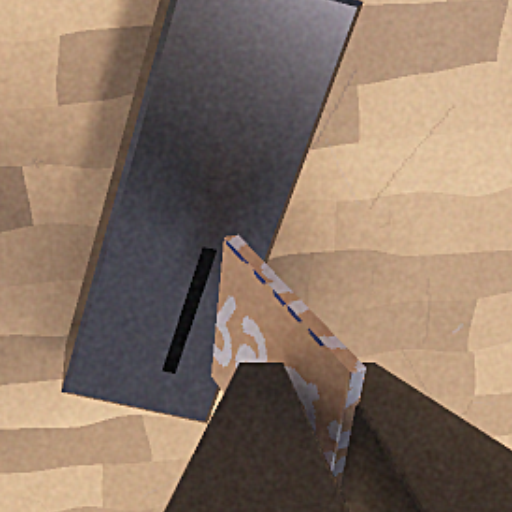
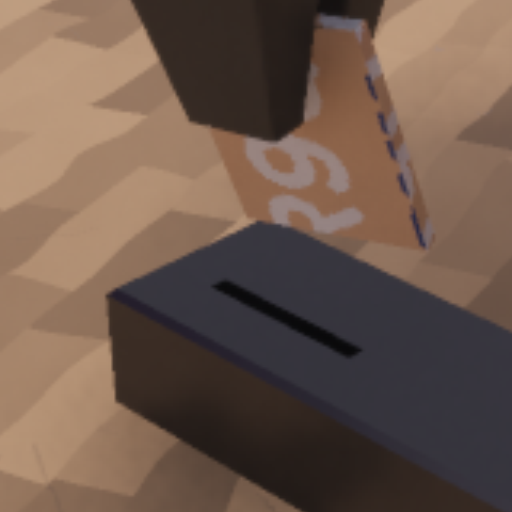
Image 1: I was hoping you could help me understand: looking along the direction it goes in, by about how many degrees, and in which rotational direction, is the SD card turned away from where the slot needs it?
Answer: 14° counterclockwise
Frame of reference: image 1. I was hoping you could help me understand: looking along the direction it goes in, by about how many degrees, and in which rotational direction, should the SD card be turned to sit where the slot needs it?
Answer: 14° clockwise
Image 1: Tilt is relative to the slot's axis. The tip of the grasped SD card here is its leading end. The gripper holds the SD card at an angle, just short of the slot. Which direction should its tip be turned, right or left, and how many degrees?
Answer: Right, 18 degrees
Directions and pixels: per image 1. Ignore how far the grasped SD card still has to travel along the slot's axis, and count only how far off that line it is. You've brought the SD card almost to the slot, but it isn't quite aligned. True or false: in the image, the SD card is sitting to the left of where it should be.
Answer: False
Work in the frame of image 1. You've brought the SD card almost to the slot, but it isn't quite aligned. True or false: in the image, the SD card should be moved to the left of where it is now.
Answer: True
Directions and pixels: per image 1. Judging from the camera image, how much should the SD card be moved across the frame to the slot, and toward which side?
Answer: 5.4 mm toward the left
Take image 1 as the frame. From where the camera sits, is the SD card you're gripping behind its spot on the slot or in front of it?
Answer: In front
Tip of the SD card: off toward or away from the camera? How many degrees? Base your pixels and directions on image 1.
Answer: Toward, 10°
